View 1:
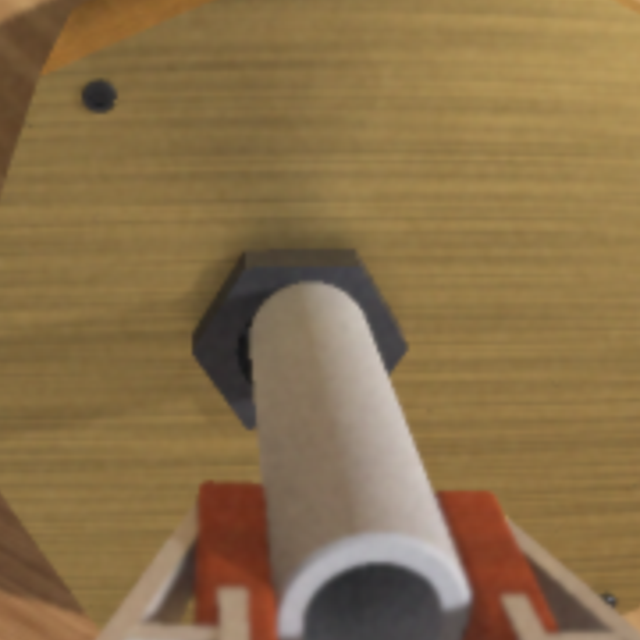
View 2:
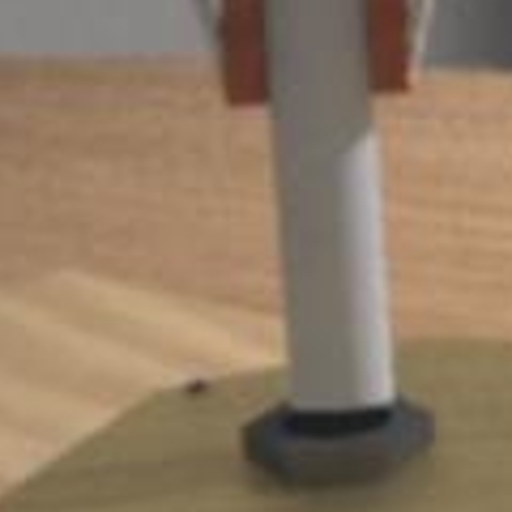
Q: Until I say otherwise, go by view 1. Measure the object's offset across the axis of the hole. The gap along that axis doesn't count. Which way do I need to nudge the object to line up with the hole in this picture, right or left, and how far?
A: Left, 1.5 mm

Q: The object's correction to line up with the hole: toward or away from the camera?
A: Away

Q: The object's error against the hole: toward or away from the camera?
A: Toward

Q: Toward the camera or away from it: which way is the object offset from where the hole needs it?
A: Toward

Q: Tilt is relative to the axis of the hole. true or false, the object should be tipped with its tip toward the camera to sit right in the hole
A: true
